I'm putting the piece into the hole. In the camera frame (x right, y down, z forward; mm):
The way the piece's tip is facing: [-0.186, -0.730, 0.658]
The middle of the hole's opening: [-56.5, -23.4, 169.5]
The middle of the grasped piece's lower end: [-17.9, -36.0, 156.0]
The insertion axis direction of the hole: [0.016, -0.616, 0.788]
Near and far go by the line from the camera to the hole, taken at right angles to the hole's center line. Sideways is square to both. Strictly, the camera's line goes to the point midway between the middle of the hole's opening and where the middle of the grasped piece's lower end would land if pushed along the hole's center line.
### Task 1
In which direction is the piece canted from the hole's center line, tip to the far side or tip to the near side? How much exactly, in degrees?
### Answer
Near side, 4°
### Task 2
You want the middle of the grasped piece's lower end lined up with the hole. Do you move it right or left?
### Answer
Left
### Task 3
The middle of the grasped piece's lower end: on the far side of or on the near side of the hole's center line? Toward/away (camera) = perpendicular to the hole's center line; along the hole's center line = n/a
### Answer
Near side
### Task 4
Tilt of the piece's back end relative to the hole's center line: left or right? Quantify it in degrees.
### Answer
Right, 15°
